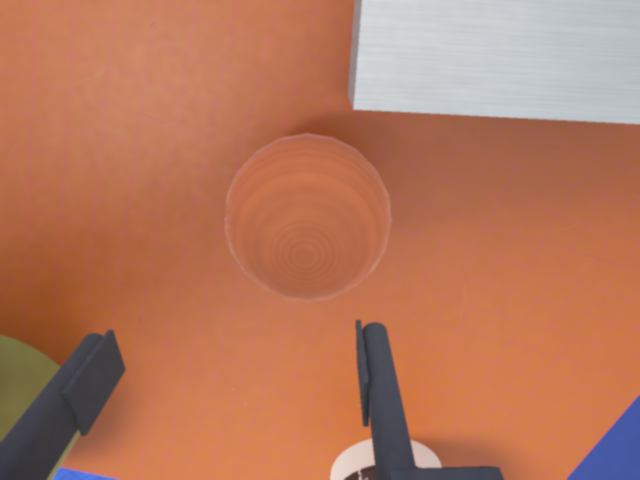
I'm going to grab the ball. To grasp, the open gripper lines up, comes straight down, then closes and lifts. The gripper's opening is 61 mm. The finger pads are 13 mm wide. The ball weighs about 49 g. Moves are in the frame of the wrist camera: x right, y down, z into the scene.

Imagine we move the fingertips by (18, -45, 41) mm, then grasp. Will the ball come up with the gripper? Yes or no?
Yes

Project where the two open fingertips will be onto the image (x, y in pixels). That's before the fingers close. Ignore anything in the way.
(224, 194) and (397, 186)

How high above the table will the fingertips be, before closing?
14 mm

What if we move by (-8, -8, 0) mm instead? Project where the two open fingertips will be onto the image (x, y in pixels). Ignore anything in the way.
(89, 320) and (324, 310)

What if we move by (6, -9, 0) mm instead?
(142, 314) and (378, 305)

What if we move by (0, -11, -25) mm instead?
(64, 327) and (368, 315)

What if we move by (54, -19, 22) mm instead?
(327, 268) and (526, 260)

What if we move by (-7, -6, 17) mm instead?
(122, 316) and (326, 308)

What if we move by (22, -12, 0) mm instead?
(204, 301) and (442, 291)
